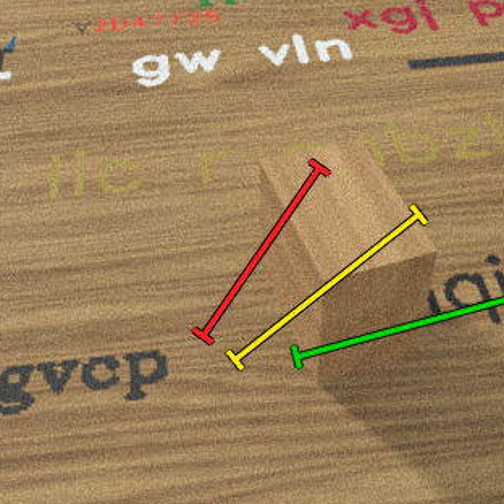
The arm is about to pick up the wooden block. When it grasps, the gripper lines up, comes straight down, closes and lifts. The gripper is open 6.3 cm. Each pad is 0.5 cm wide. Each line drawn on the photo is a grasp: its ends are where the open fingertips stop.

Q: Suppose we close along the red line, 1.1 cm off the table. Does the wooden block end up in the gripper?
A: No.
